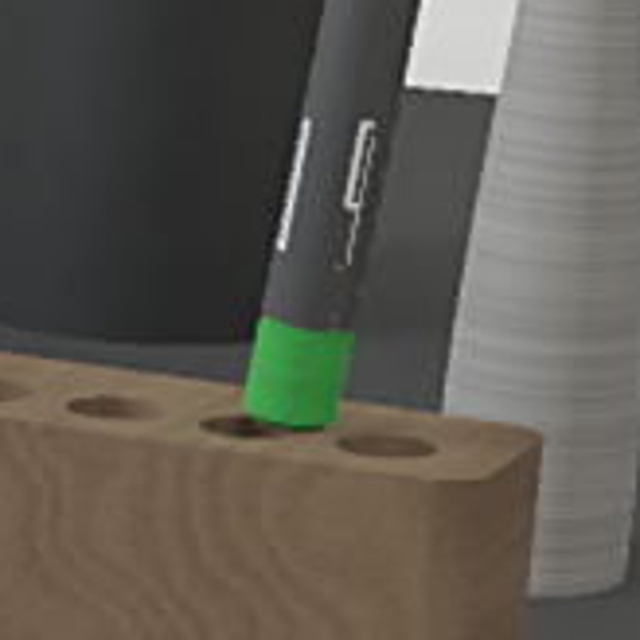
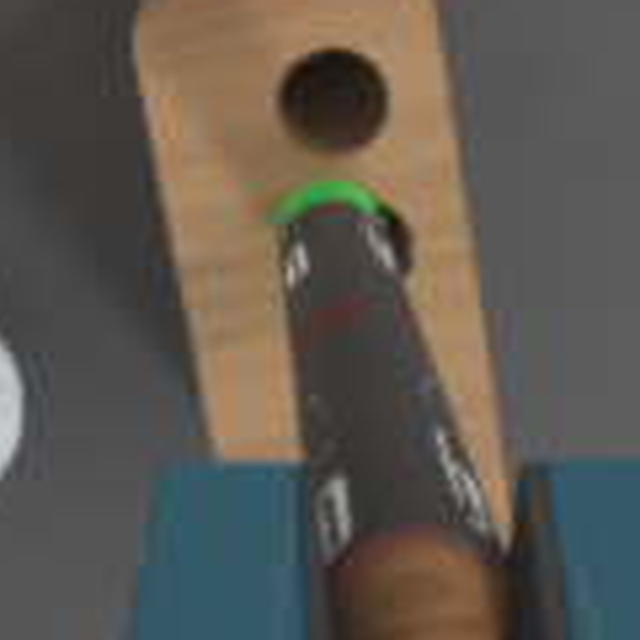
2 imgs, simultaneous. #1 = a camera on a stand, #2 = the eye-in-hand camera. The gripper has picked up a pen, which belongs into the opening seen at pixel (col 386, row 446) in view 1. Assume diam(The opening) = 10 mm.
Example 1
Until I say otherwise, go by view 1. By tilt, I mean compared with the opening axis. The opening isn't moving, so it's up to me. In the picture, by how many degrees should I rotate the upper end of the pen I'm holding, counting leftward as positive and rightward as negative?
6°

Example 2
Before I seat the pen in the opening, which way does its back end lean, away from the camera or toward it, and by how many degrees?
Toward the camera, by 3 degrees.

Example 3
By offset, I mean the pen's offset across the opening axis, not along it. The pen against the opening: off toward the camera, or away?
away

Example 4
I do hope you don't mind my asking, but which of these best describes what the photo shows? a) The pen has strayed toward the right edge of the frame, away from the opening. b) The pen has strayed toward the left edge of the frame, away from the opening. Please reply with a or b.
b

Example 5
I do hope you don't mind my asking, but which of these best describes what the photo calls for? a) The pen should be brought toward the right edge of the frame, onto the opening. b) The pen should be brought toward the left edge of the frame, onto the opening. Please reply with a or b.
a
